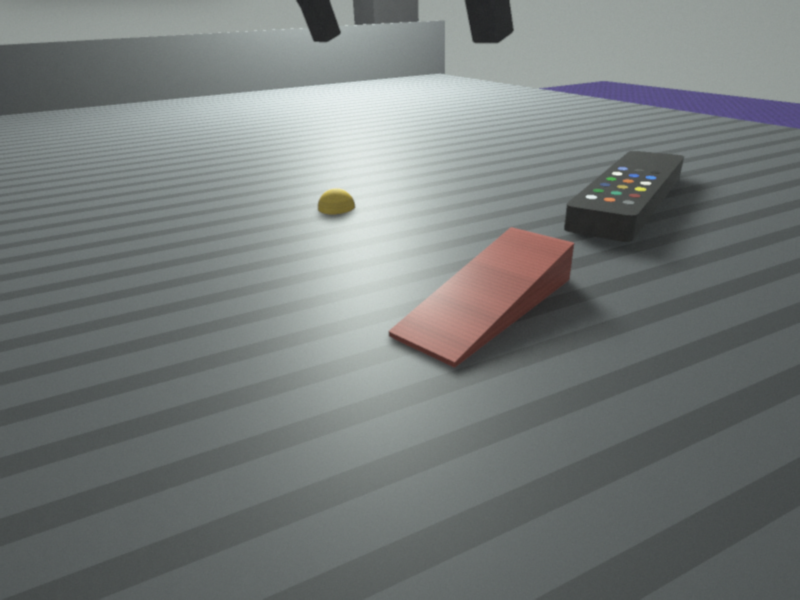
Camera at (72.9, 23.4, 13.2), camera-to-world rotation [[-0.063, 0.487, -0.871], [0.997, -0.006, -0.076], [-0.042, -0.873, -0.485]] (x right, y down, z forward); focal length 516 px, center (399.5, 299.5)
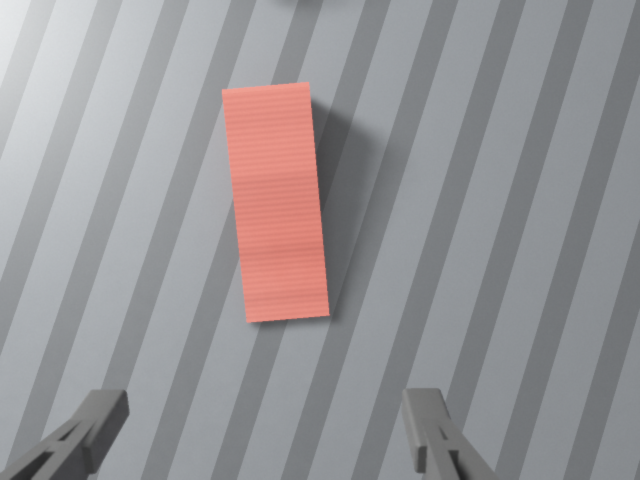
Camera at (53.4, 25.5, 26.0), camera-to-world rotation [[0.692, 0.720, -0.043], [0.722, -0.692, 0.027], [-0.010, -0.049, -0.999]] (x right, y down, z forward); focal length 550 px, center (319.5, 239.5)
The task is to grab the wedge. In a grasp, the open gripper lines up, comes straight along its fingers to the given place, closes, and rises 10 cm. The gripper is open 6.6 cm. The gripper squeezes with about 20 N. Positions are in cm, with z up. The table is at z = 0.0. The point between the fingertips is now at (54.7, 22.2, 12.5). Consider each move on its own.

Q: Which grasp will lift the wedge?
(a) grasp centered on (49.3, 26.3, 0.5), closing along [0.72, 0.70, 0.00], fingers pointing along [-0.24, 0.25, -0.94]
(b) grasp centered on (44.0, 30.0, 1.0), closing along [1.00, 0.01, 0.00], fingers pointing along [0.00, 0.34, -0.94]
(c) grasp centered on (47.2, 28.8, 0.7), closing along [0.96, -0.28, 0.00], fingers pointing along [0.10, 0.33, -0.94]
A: (a)

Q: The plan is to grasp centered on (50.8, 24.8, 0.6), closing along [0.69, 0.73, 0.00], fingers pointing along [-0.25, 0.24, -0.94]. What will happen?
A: It's held firmly, and lifts cleanly.

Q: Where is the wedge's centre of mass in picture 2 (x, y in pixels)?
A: (275, 178)

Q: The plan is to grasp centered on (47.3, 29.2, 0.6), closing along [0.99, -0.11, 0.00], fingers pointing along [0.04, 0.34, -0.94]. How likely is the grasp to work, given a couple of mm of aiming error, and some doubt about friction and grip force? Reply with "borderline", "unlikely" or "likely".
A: unlikely

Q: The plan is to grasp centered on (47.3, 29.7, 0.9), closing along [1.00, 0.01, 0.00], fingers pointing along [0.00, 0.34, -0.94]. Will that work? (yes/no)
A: no

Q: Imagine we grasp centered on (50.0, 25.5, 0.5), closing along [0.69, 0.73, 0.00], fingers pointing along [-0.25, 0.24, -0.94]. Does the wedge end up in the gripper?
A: Yes

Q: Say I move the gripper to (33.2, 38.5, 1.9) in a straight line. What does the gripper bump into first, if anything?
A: Nothing

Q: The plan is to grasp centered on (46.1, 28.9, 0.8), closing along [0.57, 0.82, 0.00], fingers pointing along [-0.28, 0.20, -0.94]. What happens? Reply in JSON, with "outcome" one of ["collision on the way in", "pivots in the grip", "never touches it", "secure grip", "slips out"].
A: {"outcome": "secure grip"}

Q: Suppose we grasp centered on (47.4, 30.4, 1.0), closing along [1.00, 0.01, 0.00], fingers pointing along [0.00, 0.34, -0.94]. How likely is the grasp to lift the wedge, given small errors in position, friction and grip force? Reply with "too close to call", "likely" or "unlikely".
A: unlikely

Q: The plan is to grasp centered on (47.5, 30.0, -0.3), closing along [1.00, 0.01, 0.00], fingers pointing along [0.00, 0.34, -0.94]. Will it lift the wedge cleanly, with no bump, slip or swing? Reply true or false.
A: false

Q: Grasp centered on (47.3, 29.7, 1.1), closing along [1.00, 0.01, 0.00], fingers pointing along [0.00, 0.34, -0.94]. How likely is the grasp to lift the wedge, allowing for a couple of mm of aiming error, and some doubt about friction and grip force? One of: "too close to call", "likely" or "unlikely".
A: unlikely
